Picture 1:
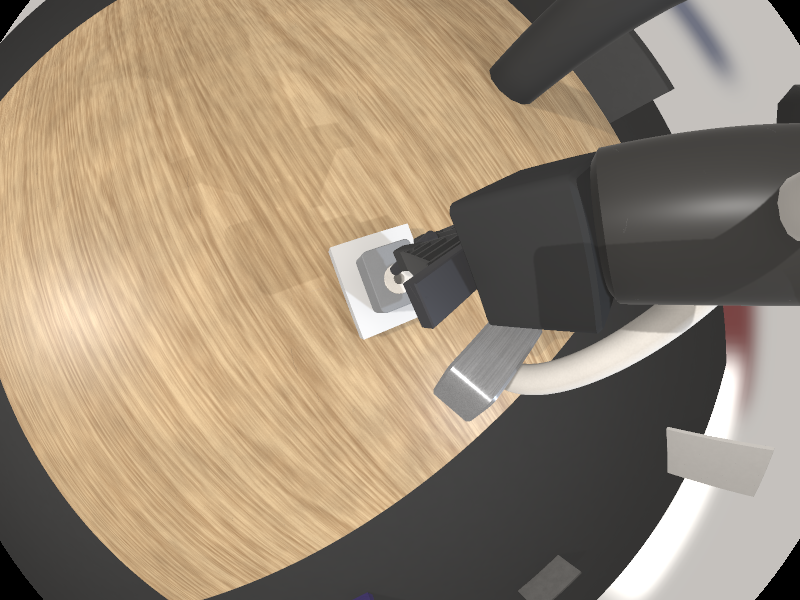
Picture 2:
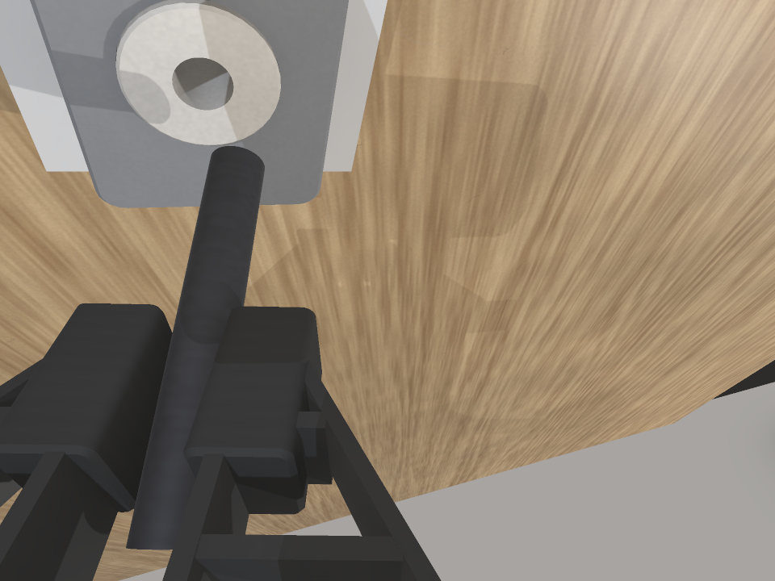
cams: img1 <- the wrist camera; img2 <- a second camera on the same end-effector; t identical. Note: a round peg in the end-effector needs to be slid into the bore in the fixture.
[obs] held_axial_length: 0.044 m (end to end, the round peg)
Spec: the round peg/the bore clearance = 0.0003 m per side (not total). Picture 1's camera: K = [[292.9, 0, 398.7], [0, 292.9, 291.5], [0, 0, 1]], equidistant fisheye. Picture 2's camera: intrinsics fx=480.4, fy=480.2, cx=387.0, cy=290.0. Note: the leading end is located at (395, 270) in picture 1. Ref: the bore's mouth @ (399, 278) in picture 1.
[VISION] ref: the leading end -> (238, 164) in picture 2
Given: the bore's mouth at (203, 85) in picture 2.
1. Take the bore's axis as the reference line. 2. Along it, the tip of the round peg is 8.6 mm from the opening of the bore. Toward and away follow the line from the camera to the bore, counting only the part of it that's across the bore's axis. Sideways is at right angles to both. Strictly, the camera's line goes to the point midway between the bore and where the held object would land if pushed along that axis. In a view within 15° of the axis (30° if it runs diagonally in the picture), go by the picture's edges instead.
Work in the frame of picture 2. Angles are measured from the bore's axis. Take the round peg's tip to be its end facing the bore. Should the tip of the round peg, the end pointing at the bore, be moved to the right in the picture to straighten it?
No
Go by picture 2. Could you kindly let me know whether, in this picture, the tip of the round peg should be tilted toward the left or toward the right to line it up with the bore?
The tip should be tilted toward the left.
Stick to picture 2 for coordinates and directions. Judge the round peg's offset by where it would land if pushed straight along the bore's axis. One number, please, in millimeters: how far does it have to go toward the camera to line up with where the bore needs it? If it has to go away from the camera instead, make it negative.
+5.8 mm
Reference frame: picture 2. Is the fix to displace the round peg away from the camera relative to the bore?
No
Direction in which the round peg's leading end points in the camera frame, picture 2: [0.01, -0.90, 0.43]
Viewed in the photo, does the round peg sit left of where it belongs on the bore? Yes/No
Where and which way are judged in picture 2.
No
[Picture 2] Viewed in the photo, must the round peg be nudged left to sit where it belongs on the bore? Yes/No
Yes
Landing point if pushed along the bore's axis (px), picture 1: (391, 272)
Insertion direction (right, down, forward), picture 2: [-0.25, -0.81, 0.53]
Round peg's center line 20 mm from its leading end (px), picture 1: (409, 256)
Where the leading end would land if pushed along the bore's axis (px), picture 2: (232, 123)
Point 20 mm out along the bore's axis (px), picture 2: (212, 194)
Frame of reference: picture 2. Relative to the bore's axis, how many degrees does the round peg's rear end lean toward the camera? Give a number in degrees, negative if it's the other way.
-10
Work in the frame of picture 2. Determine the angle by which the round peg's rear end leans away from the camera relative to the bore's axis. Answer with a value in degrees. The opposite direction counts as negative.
10
